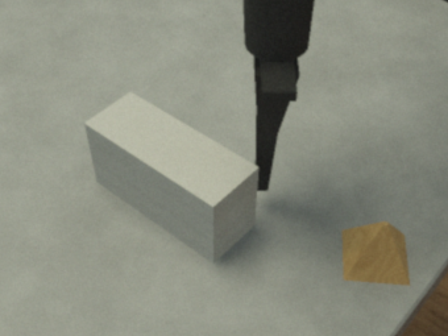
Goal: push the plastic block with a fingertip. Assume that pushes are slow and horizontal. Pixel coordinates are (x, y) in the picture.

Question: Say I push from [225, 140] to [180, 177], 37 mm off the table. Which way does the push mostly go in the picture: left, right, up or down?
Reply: left

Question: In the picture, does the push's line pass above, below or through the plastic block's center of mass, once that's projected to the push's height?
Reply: Below it

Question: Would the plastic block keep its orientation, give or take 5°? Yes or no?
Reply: No
